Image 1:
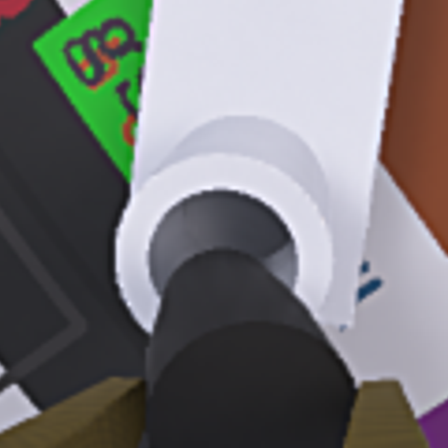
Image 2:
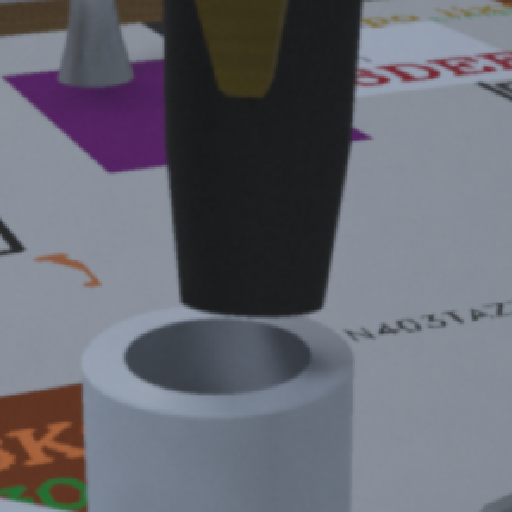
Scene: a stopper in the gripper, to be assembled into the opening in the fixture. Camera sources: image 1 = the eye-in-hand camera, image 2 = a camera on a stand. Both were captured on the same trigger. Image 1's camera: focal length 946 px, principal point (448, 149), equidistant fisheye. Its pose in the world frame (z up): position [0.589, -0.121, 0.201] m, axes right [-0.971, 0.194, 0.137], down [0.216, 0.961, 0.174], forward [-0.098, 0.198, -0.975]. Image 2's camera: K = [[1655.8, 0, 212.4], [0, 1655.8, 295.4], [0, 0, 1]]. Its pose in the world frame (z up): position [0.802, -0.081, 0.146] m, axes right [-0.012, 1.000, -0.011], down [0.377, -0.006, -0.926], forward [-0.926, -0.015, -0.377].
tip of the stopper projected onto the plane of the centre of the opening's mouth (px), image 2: (252, 356)
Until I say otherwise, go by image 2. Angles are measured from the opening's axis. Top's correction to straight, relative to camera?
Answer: 10° toward the camera.
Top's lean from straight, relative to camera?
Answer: 10° away from the camera.
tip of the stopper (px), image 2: (252, 302)
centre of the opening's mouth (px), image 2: (217, 354)
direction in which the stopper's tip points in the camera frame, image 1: [-0.31, -0.17, 0.93]
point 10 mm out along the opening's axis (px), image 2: (216, 280)
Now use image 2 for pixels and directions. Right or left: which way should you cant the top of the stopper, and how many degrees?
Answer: Left, 2 degrees
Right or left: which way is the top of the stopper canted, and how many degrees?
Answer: Right, 2 degrees
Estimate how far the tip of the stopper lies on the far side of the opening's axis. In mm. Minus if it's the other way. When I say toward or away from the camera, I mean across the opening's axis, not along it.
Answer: -0.7
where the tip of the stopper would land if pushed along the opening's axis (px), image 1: (225, 290)
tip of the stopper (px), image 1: (221, 306)
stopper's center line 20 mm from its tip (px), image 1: (235, 357)
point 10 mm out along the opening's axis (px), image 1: (216, 283)
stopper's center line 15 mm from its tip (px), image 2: (256, 181)
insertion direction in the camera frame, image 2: [0.01, 0.93, 0.38]
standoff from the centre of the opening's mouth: 7.4 mm
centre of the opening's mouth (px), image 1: (222, 263)
